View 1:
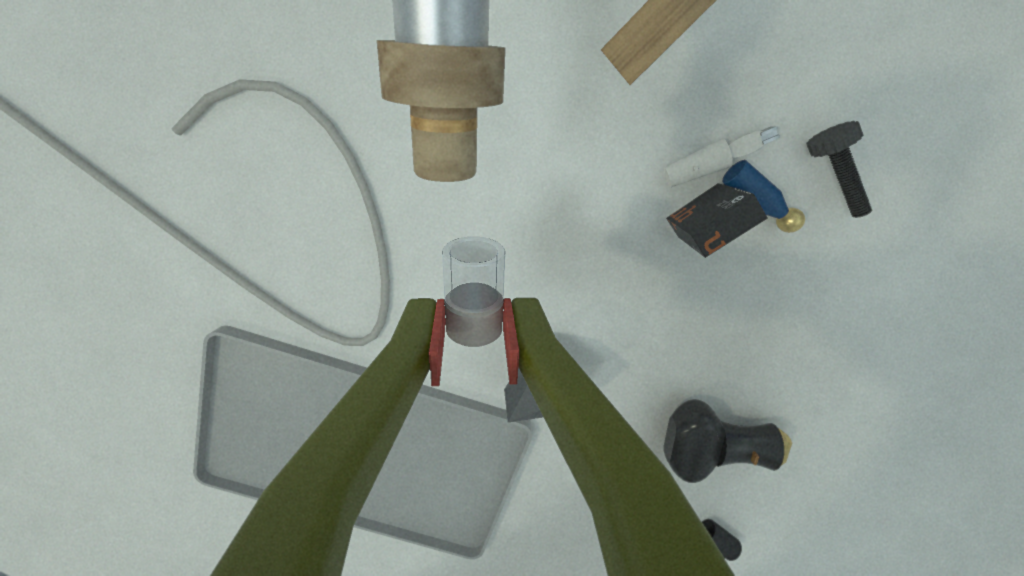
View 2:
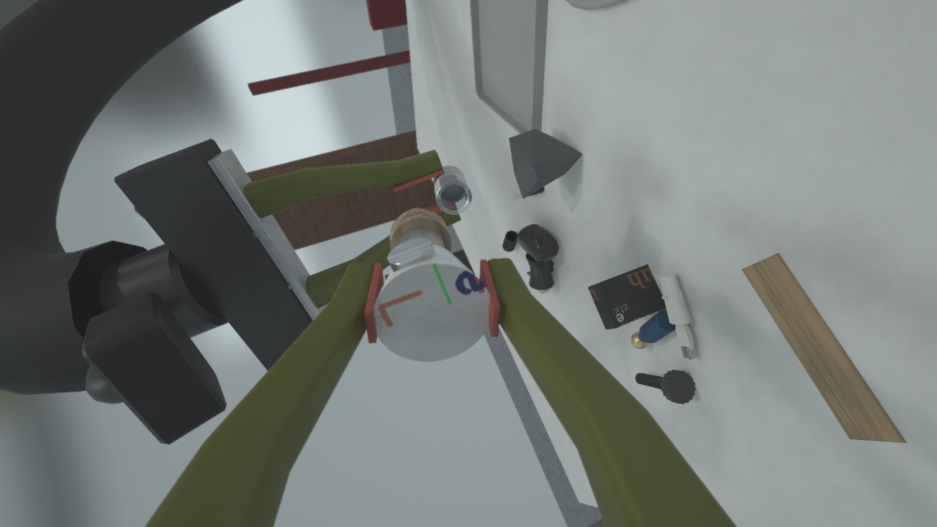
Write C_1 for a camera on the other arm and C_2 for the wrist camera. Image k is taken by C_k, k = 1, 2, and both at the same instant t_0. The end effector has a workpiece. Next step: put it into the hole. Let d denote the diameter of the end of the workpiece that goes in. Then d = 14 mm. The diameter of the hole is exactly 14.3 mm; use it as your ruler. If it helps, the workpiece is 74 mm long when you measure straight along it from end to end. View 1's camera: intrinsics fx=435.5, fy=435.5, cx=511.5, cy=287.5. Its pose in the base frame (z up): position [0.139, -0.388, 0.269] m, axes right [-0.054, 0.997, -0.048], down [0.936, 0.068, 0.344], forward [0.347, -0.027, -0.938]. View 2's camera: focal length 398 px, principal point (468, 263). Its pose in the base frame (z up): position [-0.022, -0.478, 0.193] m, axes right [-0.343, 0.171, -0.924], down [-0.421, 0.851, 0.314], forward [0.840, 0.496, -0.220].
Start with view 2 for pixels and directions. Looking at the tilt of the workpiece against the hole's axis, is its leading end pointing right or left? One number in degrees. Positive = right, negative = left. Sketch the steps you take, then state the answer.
Leading end at (416, 221)
50 mm back along its center line: (426, 276)
If it were straight, that would be at (419, 277)
The difference has a component of 6.9 px right
At about 2.84 px/mm, that's 6.9 / 2.84 = 2.4 mm
Its back end leans asin(2.4 / 50) = 3° that way, so its leading end points left
Final answer: -3
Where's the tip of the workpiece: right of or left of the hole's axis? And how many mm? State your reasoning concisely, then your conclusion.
Leading end at (416, 221), hole at (454, 198)
Gap along the axis ≈ 29.9 mm
Pushed straight in, it lands at (415, 199)
Its miss has a component of 38.3 px left
Scale that way ≈ 1.89 px/mm
Offset = 38.3 / 1.89 = 20.3 mm
Final answer: Left, 20.3 mm
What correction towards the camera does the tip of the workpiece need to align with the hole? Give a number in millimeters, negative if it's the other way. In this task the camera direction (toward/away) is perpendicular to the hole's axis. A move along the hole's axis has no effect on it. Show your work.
View 2: leading end at (416, 221), hole at (454, 198)
View 1: leading end at (445, 173), hole at (473, 249)
Let g be the gap along the axis, d the offset away from view 2's camera, and s the offset to the right in view 2
s ≈ -20.3 mm
In view 2 it looks 5.3 mm out along the axis: 0.35 g + 0.93 d + 0.13 s = 5.3
In view 1 it looks 17.3 mm out along the axis: 0.88 g - 0.08 d + 0.46 s = 17.3
Solving: g = 30.0 mm, d = -2.8 mm
Final answer: -2.8
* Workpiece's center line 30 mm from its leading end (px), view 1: (441, 17)
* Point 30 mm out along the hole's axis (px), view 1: (473, 149)
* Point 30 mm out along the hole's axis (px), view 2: (460, 219)
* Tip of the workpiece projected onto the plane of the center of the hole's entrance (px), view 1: (450, 284)
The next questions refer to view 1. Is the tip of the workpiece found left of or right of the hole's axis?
Left
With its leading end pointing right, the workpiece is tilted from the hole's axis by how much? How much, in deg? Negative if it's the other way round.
-1
